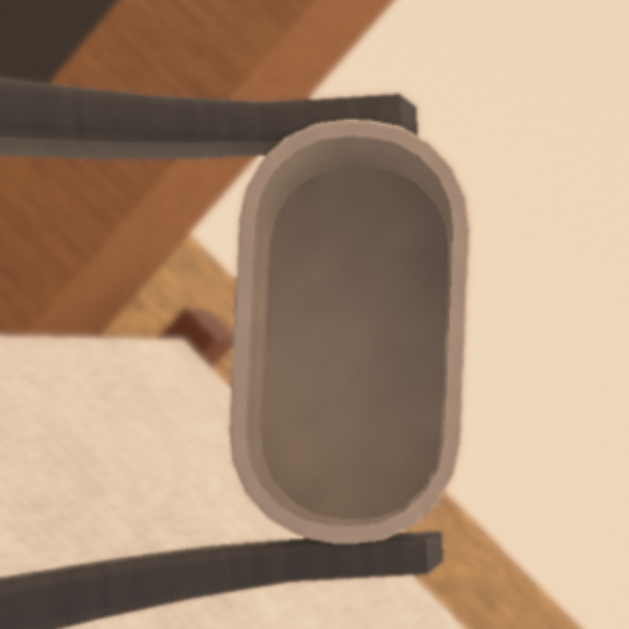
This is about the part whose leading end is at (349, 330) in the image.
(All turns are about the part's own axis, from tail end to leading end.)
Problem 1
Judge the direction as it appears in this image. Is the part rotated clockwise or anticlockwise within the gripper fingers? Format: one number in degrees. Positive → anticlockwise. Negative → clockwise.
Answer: -6
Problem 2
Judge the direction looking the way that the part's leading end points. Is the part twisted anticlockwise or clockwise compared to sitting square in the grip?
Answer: anticlockwise
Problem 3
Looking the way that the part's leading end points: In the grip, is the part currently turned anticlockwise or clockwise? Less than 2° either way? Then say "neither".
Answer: anticlockwise
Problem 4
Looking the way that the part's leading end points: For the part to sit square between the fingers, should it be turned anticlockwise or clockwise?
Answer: clockwise
